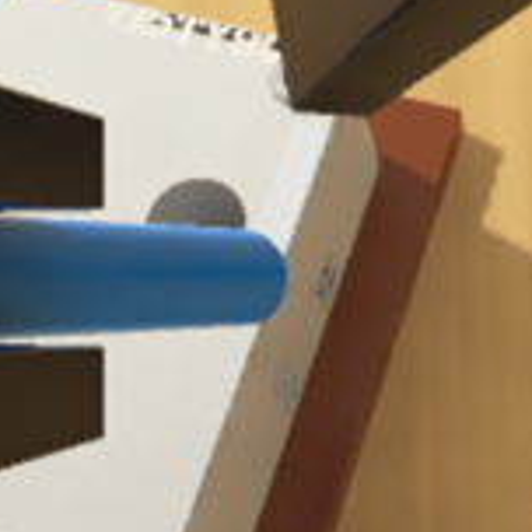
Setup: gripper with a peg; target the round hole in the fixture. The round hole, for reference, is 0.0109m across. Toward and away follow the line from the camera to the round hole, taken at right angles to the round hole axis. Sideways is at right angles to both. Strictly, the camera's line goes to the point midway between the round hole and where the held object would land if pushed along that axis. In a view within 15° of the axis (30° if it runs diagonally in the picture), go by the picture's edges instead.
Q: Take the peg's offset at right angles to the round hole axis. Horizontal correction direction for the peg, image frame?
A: left
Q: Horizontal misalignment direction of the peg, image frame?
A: right
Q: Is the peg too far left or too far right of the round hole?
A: right
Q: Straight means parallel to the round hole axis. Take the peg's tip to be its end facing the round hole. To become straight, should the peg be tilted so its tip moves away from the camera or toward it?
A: It should be tilted so its tip moves toward the camera.
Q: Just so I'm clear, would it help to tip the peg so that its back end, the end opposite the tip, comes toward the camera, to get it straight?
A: No
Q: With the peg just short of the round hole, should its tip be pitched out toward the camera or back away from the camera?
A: Out toward the camera
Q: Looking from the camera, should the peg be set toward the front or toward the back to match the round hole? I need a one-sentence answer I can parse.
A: It should be set toward the back.
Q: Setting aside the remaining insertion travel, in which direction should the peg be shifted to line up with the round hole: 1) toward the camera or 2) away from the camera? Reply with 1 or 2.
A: 2
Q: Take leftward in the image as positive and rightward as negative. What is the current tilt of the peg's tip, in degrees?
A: -29°
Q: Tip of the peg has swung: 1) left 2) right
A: 2
